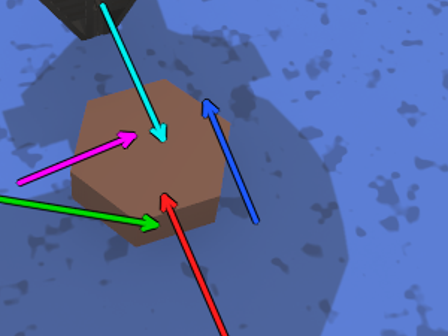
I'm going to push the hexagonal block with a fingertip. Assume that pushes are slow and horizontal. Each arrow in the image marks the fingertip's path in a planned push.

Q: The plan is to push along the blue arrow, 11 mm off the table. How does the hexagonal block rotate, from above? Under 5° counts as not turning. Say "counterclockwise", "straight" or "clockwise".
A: counterclockwise
